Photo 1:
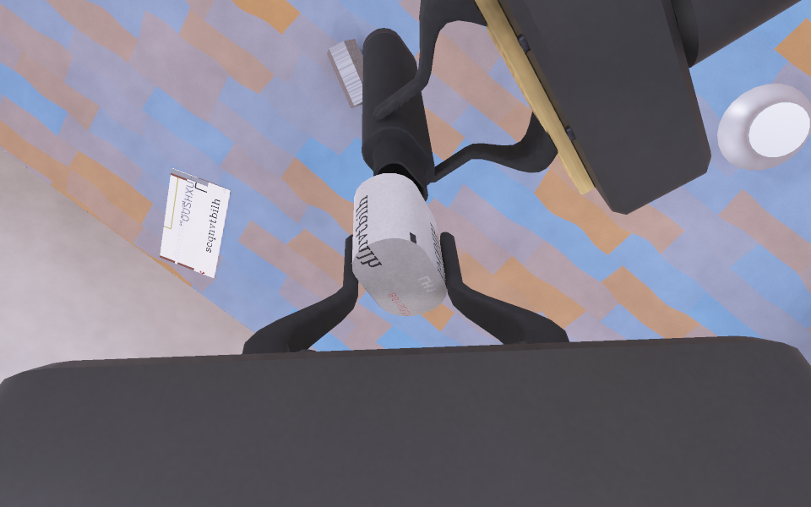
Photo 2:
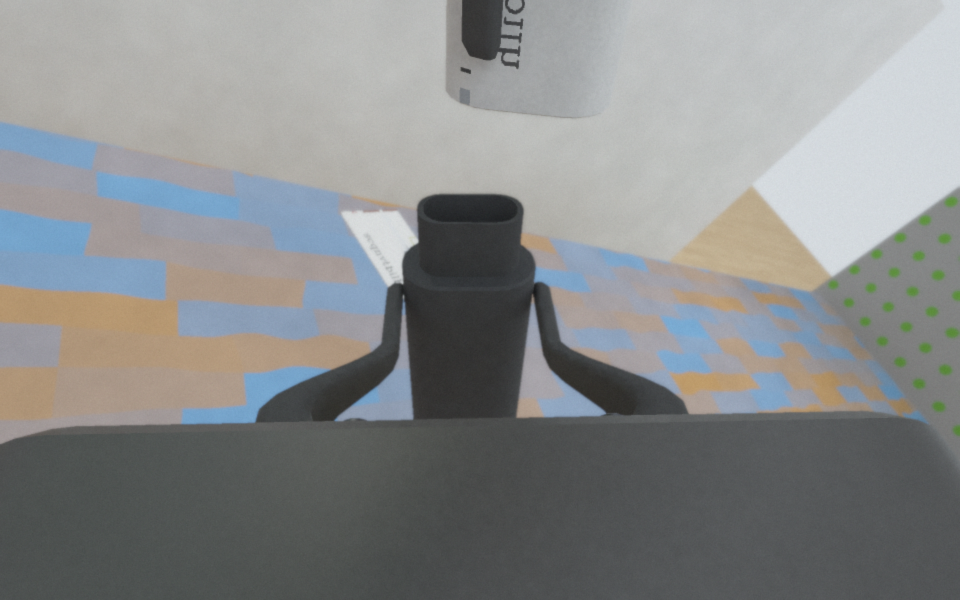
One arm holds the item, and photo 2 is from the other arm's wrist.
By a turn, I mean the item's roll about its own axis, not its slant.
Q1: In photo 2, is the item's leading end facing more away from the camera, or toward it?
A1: away

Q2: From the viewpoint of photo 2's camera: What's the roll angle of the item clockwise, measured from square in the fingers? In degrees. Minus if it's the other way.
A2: -26

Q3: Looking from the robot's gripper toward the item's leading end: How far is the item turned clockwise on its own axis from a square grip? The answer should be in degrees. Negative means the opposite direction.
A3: -26

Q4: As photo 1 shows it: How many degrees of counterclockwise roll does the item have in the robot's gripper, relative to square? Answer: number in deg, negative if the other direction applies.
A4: +26
